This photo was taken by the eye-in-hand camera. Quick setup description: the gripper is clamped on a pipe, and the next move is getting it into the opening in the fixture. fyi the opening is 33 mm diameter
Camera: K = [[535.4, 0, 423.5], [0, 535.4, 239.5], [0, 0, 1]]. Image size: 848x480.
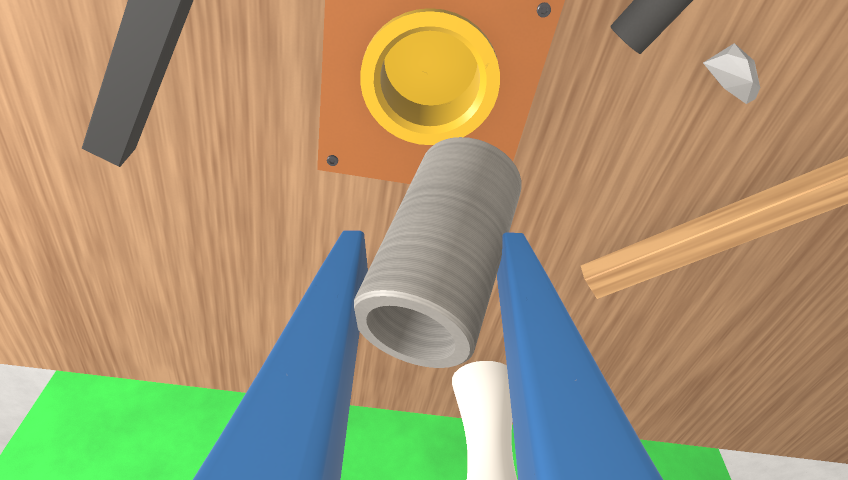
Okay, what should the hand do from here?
Swing the pipe's tail end 17° right and 9° towards the camera, pivoting on its leading end. Move the pipe 11.4 mm left and 6.8 mm towards the camera. Then guide it straight in.
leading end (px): [470, 179]
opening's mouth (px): [429, 83]
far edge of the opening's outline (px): [431, 128]
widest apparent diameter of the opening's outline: 100 px
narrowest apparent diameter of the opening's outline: 95 px
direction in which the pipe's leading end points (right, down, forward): [0.31, -0.73, 0.62]
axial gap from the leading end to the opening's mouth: 46.4 mm
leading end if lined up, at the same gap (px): [426, 158]
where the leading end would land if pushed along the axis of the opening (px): [464, 102]
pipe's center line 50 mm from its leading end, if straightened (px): [480, 320]
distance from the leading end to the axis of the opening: 13.3 mm
